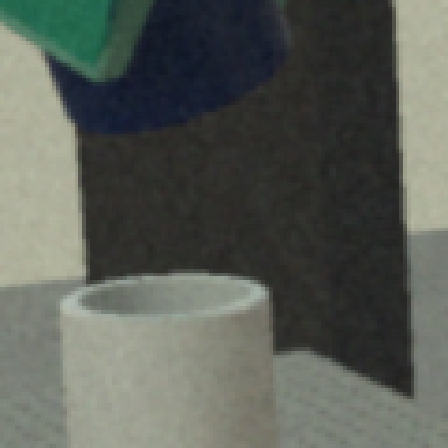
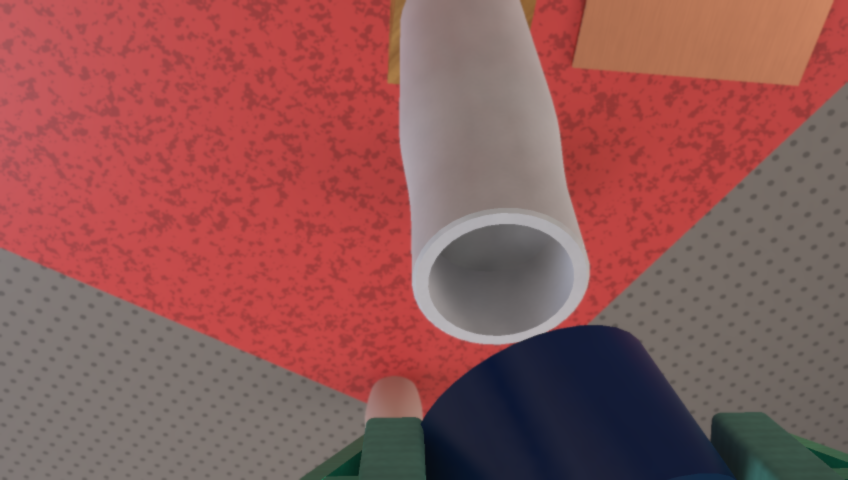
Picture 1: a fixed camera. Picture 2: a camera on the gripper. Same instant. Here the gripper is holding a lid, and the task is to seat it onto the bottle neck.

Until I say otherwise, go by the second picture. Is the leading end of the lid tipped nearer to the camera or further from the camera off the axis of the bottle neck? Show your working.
If it were straight, the lid would be seen about 50° from end-on
It's seen about 62° from end-on
Its back end leans 62 - 50 = 12° further from the camera, so its leading end points nearer to the camera
Answer: Nearer
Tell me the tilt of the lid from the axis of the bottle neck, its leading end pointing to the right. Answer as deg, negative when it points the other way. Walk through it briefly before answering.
Leading end at (531, 410)
10 mm back along its center line: (566, 475)
If it were straight, that would be at (542, 474)
The difference has a component of 24.0 px to the right
At about 8.21 px/mm, that's 24.0 / 8.21 = 2.9 mm
Its back end leans asin(2.9 / 10) = 17° that way, so its leading end points to the left
Answer: -17
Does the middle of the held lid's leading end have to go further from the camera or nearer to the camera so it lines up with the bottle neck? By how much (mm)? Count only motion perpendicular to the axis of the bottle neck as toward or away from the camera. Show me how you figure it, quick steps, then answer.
The second picture: leading end at (531, 410), bottle neck at (501, 282)
The first picture: leading end at (179, 78), bottle neck at (164, 296)
Let g be the gap along the axis, d the offset away from the second picture's camera, and s the offset to the right in the second picture
s ≈ 1.5 mm
In the second picture it looks 17.2 mm out along the axis: 0.65 g + 0.76 d - 0.01 s = 17.2
In the first picture it looks 30.9 mm out along the axis: 0.98 g + 0.07 d - 0.2 s = 30.9
Solving: g = 32.2 mm, d = -4.9 mm
Answer: 4.9 mm further
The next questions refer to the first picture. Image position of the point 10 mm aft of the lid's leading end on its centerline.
(156, 15)
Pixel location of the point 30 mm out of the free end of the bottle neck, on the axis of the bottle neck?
(150, 91)
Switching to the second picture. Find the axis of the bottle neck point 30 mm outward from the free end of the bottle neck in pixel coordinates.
(522, 423)
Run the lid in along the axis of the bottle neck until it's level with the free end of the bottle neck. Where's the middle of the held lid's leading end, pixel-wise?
(506, 258)
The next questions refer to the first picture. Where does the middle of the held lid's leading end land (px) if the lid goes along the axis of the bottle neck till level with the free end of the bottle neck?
(194, 299)
